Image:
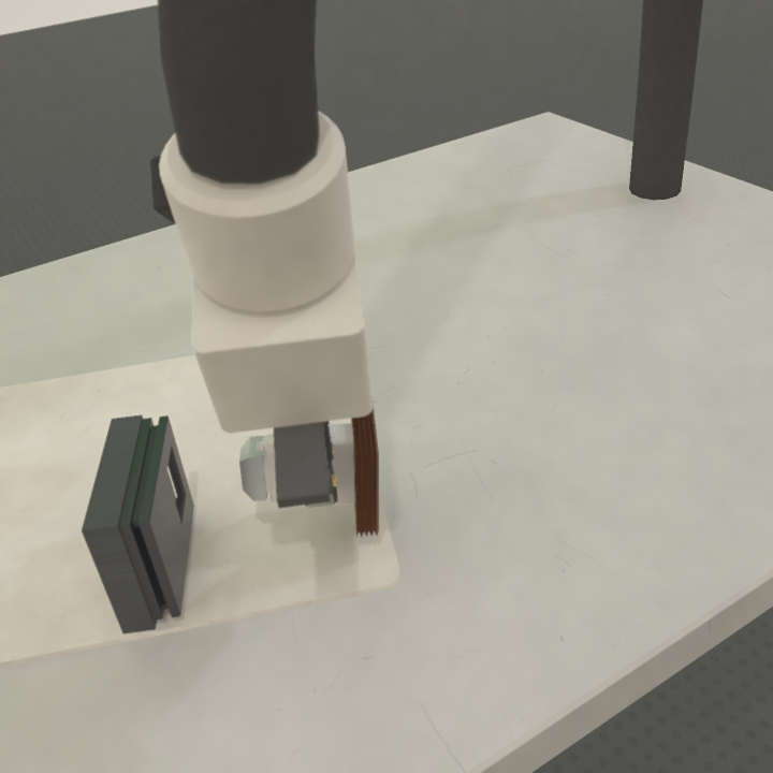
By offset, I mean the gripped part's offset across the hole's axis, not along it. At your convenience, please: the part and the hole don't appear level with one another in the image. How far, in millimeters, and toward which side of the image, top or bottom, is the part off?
Toward the top, 3.1 mm

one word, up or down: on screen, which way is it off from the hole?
up

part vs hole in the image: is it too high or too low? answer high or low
high

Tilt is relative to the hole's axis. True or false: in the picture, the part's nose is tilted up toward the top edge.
True

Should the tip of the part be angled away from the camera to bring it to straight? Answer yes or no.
yes

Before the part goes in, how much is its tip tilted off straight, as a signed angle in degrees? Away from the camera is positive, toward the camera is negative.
-2°

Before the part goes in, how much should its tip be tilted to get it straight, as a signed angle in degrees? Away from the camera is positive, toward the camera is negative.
+2°
